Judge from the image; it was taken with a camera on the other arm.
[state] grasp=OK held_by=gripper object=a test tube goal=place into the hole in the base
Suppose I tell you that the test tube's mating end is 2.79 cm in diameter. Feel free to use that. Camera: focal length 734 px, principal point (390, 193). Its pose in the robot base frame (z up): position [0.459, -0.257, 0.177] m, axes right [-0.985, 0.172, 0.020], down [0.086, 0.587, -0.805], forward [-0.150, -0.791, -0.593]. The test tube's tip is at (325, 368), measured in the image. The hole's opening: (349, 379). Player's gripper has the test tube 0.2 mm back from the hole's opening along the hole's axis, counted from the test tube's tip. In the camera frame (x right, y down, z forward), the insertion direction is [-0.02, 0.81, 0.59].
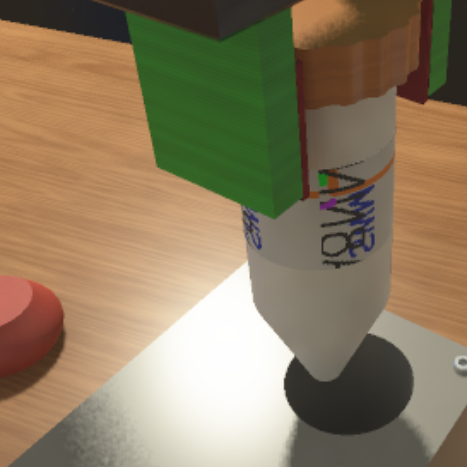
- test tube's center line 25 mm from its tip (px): (321, 286)
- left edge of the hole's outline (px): (284, 383)
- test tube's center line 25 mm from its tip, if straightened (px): (321, 286)
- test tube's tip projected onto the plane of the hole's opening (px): (325, 369)
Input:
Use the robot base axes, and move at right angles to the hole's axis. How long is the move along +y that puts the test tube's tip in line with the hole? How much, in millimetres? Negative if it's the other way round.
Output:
3.6
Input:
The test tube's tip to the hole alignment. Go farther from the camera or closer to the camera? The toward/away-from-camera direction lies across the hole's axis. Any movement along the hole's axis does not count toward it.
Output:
closer
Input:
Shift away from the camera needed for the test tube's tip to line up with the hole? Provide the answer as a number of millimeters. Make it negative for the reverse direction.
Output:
-3.2
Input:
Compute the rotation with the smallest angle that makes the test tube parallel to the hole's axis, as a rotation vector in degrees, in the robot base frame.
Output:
[0, 0, 0]
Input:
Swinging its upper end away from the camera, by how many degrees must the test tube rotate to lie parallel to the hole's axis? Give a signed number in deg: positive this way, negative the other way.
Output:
0
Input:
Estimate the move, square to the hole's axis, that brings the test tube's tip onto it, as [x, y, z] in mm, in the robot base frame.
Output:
[-4.8, 3.6, 0.0]
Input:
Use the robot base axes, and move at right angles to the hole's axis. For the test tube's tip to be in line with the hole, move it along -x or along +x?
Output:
-x
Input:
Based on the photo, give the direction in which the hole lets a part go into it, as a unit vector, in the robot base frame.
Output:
[0.00, 0.00, -1.00]
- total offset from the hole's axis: 6.0 mm
